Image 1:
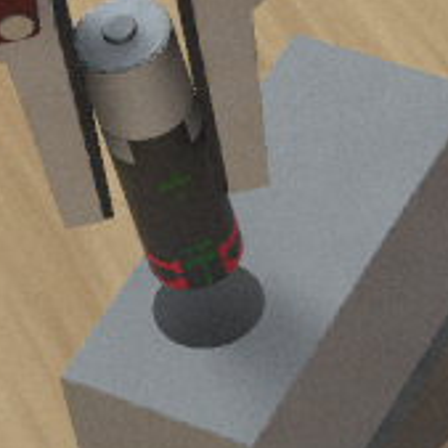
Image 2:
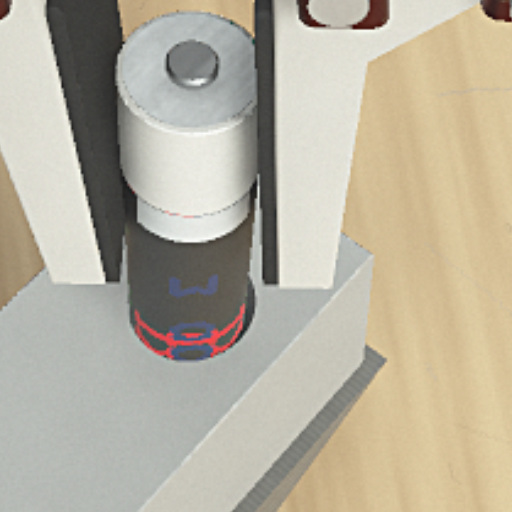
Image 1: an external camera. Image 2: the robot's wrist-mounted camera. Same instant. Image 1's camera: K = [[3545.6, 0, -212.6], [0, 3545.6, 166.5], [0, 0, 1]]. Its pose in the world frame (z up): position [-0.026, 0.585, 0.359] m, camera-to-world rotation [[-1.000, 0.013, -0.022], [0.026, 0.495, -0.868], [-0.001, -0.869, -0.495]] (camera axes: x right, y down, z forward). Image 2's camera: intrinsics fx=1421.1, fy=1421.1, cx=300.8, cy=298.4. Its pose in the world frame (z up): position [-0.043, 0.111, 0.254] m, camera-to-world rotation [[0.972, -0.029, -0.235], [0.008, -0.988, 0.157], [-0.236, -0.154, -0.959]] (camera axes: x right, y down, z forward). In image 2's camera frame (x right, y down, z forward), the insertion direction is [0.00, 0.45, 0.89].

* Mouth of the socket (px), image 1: (208, 304)
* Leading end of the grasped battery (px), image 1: (196, 253)
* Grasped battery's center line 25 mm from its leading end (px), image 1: (159, 146)
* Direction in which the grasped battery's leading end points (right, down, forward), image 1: [0.29, 0.63, 0.72]
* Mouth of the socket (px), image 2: (191, 301)
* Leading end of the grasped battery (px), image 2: (187, 310)
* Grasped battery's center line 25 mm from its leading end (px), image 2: (189, 207)
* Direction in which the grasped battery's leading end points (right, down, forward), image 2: [-0.08, 0.46, 0.89]
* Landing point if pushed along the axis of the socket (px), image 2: (191, 333)
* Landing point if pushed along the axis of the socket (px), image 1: (202, 281)
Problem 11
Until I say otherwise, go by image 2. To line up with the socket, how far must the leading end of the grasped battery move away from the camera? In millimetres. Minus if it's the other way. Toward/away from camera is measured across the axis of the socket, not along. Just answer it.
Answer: 4.5
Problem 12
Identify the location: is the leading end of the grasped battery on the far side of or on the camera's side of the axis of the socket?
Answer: Camera's side
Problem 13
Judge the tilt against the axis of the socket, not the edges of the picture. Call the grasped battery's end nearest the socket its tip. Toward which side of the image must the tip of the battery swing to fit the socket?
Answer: Right
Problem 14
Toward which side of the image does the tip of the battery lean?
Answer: Left
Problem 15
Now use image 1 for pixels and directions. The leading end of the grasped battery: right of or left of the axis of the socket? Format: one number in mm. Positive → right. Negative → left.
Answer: -0.2
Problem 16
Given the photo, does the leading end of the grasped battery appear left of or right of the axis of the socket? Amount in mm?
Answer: 0.2 mm left
